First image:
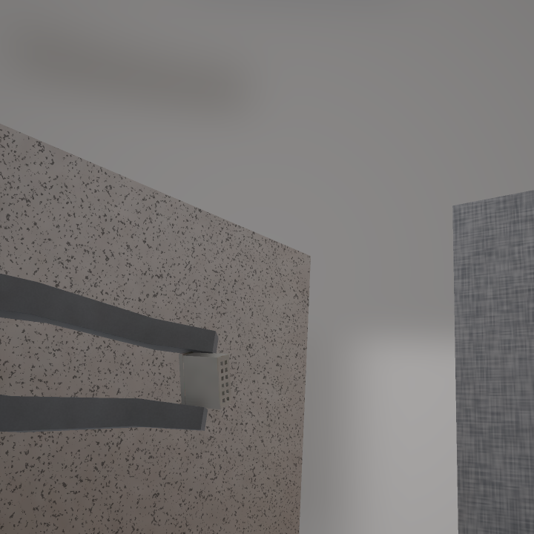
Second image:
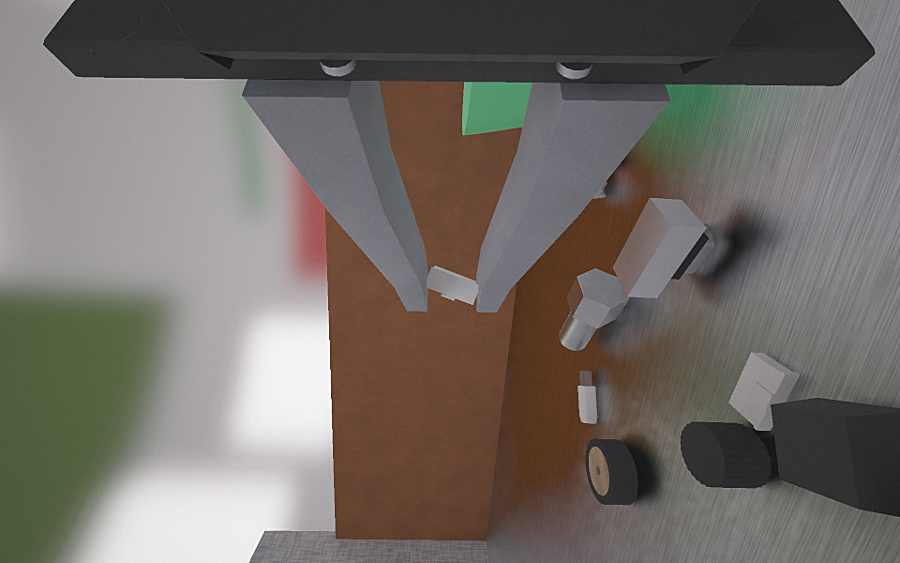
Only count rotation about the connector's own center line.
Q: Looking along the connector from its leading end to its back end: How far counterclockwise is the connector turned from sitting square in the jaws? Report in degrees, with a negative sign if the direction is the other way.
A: +20

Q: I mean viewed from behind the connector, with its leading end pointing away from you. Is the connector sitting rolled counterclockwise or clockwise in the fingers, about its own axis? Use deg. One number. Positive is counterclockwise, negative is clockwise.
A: -20

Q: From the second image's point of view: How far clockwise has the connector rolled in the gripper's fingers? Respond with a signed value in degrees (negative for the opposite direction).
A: +20

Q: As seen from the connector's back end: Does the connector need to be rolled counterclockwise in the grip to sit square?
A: yes
